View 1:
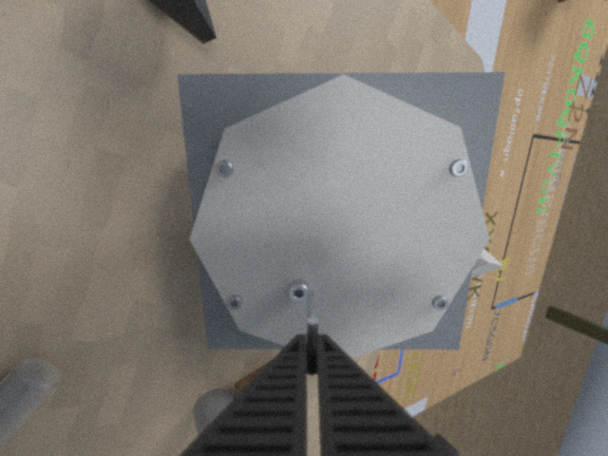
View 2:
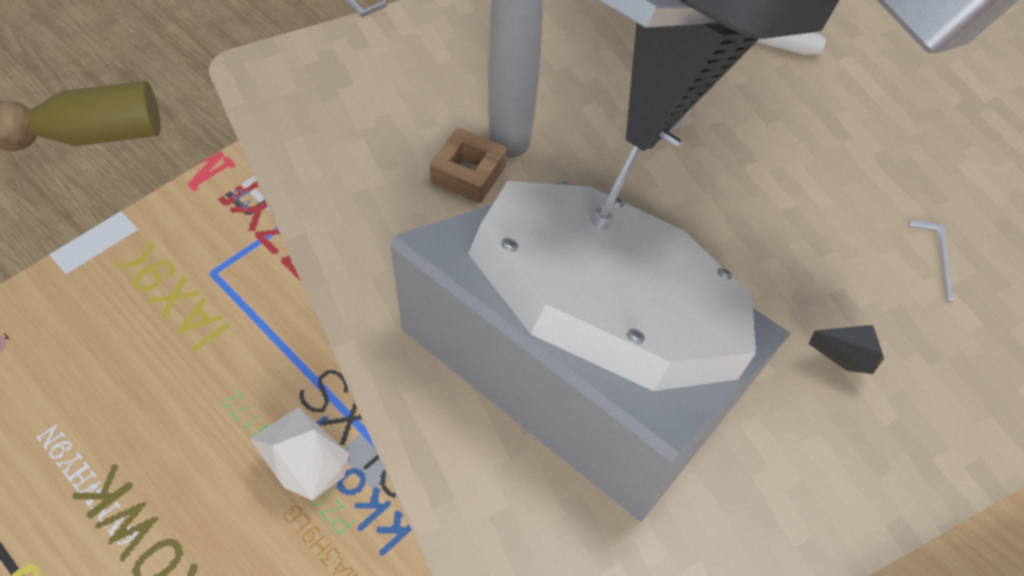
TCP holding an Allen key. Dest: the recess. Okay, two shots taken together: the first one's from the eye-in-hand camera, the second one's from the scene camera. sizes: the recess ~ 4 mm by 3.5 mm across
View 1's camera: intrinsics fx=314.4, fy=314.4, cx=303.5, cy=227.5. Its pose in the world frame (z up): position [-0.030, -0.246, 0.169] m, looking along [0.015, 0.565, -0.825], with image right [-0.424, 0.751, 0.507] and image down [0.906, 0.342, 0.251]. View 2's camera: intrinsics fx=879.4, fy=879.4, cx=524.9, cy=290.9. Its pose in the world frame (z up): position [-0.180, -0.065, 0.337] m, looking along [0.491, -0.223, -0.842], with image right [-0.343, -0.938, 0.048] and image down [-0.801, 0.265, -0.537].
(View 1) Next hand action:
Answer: Move the Allen key 4.4 mm left and 1.3 mm to the far side. Then push it straight in.
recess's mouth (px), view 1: (298, 294)
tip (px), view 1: (310, 292)
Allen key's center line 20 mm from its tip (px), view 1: (311, 324)
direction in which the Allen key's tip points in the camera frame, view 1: [0.01, -0.29, 0.96]
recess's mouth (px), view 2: (604, 213)
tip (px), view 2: (603, 214)
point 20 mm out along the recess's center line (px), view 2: (627, 167)
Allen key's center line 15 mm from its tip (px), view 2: (620, 180)
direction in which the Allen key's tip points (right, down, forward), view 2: [-0.37, 0.78, 0.50]
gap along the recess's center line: 1.1 mm
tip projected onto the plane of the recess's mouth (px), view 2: (601, 217)
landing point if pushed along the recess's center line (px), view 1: (310, 291)
